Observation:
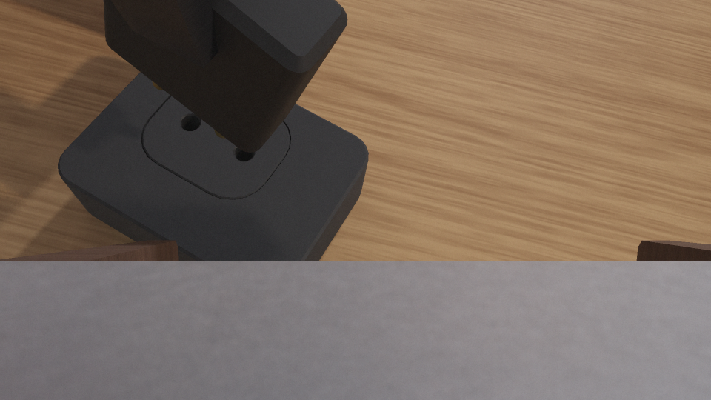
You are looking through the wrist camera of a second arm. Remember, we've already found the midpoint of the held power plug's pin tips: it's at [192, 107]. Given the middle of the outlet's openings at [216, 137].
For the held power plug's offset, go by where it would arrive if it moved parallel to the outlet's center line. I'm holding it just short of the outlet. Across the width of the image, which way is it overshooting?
To the left.

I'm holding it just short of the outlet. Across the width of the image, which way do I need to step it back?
To the right.

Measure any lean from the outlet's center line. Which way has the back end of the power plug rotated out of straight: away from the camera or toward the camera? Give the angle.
Toward the camera, 14.0°

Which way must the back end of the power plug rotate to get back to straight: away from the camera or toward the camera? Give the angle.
Away from the camera, 14.0°

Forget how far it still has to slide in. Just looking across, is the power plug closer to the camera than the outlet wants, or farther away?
closer

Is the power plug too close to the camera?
Yes.

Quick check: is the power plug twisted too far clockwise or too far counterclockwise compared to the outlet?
clockwise

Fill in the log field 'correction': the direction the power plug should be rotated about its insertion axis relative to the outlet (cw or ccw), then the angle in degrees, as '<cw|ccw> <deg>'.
ccw 1.7

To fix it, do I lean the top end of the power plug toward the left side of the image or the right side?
Left side

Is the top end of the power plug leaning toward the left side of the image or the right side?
Right side

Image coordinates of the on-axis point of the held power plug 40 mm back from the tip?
[215, 21]

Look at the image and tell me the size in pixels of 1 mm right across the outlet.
3.5

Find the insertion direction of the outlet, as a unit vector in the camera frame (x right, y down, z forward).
[-0.09, 0.43, 0.90]

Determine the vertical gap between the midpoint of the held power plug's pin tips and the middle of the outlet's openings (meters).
0.0227 m

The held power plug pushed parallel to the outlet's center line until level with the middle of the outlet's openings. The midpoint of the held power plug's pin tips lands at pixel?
[205, 152]
